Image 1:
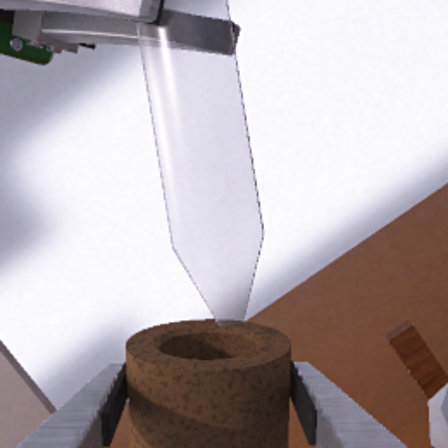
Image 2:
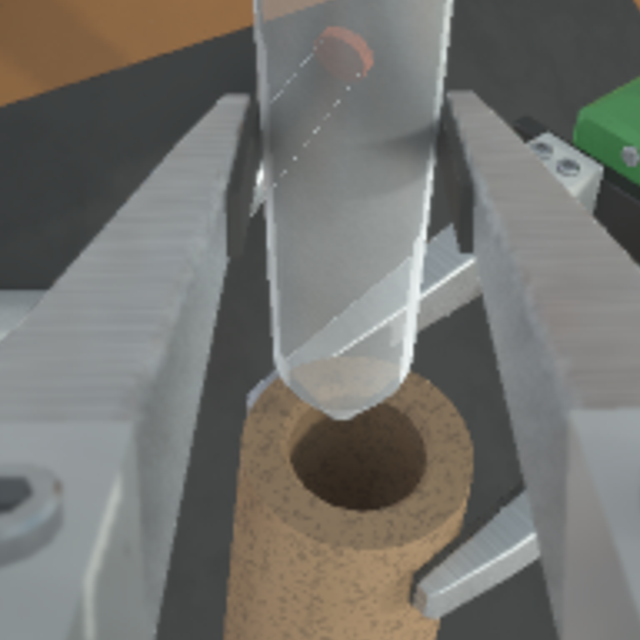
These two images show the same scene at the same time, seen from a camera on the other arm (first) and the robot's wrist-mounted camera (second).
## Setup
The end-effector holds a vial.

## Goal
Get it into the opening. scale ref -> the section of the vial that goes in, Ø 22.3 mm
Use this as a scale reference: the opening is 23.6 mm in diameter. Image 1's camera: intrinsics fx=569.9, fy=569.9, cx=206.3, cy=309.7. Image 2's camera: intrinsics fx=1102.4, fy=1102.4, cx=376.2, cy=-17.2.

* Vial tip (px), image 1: [231, 325]
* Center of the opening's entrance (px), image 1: [208, 341]
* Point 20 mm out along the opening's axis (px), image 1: [207, 258]
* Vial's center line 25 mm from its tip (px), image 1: [215, 221]
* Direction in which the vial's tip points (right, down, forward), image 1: [0.16, 0.99, 0.01]
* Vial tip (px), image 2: [341, 404]
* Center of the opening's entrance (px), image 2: [358, 444]
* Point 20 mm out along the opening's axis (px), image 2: [372, 357]
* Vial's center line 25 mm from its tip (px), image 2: [343, 328]
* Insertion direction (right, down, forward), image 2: [-0.12, 0.89, 0.45]
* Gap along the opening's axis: 4.1 mm
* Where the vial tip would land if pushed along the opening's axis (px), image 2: [339, 421]
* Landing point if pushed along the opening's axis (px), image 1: [231, 341]
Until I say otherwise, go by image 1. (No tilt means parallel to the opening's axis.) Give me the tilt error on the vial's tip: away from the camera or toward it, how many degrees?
Toward the camera, 14.1°
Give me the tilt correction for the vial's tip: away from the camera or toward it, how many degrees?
Away from the camera, 14.1°
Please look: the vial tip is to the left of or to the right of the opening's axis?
Right
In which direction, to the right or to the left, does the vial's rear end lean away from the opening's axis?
Left
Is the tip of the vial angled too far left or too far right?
Too far right
